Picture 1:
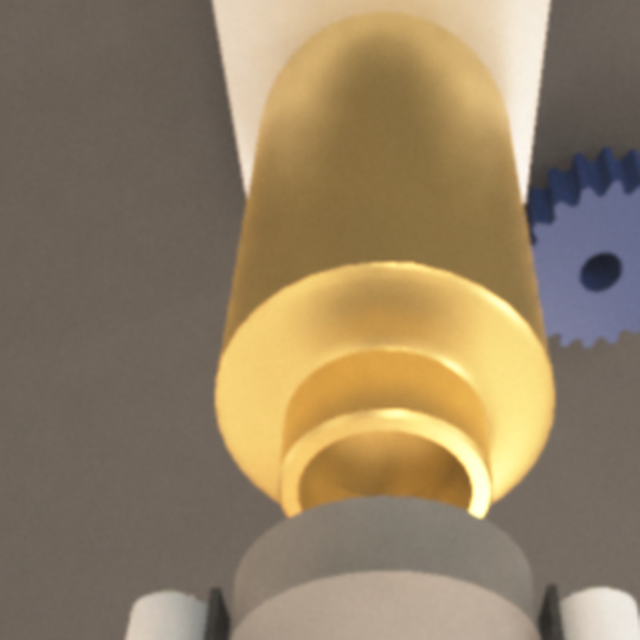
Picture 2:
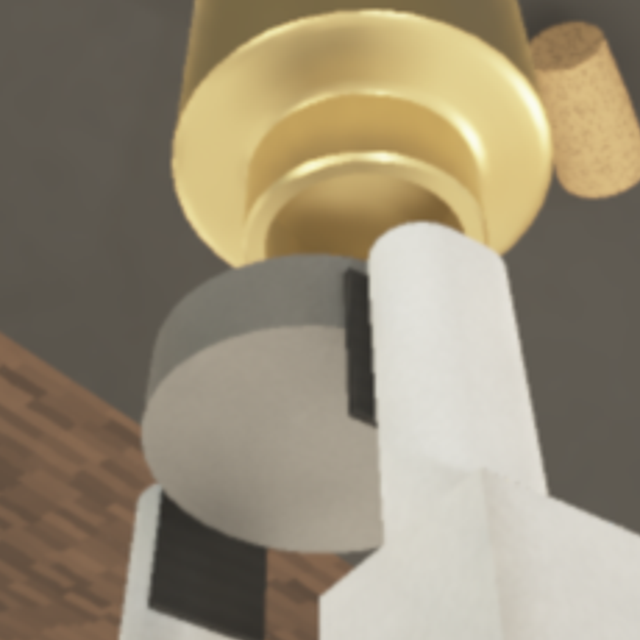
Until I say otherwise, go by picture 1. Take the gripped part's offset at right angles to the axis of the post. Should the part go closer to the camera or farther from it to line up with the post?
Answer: Farther

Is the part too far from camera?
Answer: No

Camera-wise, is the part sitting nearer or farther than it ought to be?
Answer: nearer
